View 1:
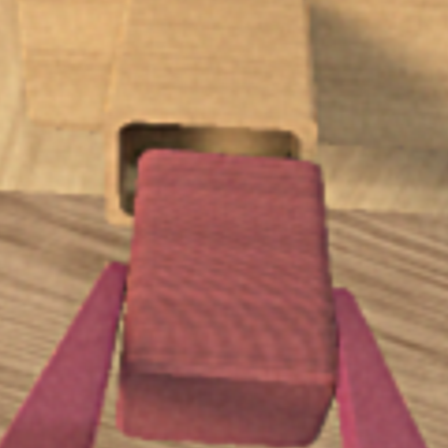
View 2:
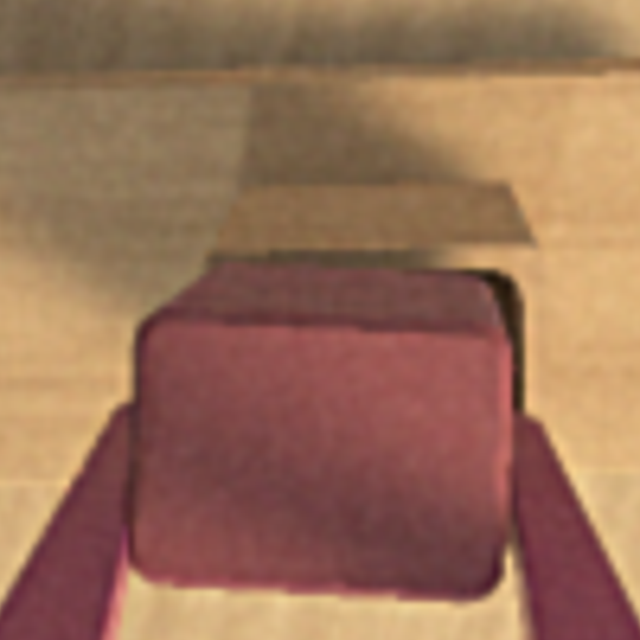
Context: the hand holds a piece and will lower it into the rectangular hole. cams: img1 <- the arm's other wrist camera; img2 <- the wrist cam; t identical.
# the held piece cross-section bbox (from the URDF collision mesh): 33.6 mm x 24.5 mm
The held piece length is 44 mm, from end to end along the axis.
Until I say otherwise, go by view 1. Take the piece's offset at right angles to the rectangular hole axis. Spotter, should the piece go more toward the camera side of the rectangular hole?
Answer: Yes

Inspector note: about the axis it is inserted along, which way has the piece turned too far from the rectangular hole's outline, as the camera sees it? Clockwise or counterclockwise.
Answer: clockwise

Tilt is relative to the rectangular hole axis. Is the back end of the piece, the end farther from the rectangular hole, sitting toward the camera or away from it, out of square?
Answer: Away from it

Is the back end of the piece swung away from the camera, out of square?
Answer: Yes

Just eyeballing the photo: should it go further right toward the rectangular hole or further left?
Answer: It should go further left.

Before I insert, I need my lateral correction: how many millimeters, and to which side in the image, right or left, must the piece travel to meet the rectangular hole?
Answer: 3.7 mm, left
